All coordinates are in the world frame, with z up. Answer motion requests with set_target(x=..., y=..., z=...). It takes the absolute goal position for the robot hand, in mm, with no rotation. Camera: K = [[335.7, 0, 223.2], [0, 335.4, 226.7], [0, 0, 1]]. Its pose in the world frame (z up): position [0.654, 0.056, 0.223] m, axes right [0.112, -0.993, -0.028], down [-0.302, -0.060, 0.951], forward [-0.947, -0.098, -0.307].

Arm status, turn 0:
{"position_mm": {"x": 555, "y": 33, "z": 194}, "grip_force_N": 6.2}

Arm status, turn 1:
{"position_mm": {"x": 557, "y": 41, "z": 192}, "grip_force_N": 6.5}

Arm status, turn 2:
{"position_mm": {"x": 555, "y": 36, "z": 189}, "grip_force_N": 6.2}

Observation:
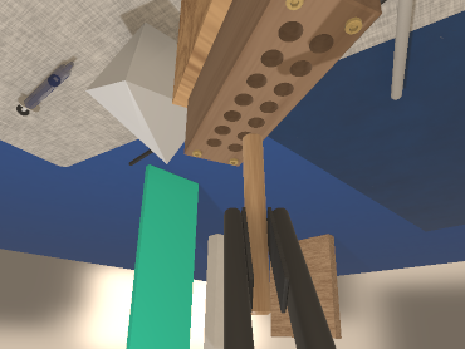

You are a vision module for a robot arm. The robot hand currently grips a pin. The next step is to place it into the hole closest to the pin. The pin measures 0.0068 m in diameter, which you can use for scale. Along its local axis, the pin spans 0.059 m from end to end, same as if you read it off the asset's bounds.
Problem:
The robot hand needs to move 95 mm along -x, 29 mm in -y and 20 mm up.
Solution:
set_target(x=460, y=7, z=209)

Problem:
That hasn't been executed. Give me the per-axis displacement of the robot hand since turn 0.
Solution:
{"x": 0, "y": 3, "z": -5}

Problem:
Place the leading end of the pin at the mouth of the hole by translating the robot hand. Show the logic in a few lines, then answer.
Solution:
Now at {"x": 555, "y": 36, "z": 189}
Move by {"x": 0, "y": -2, "z": -23}
x: 555 + 0 = 555
y: 36 - 2 = 34
z: 189 - 23 = 166
Final answer: set_target(x=555, y=34, z=166)
